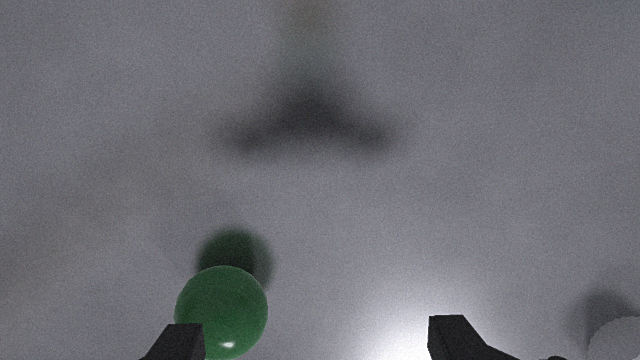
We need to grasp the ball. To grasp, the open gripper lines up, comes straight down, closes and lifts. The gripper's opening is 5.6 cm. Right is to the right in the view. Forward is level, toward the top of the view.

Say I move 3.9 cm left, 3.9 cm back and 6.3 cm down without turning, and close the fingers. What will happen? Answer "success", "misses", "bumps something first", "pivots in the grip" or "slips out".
success
